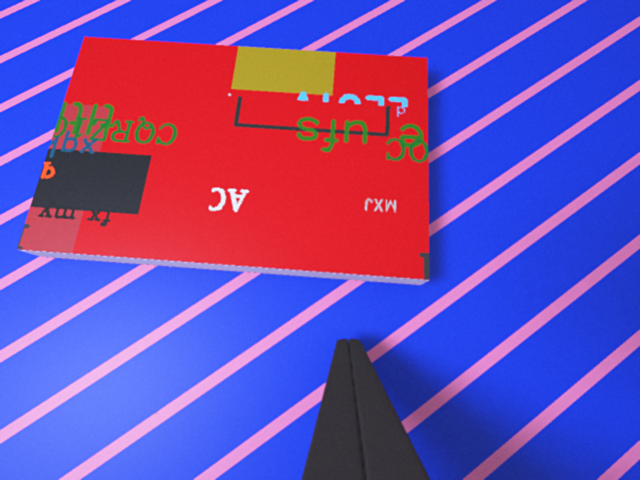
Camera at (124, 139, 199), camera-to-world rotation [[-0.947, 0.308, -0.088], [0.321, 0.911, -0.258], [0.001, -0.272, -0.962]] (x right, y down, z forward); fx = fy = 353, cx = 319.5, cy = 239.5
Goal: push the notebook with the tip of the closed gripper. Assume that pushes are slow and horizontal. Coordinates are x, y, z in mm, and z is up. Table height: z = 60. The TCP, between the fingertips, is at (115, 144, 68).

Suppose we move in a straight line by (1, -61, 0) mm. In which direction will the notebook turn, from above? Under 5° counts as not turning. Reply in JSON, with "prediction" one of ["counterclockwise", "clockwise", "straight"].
{"prediction": "counterclockwise"}

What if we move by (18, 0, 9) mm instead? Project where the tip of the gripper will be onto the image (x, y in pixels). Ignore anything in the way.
(298, 364)
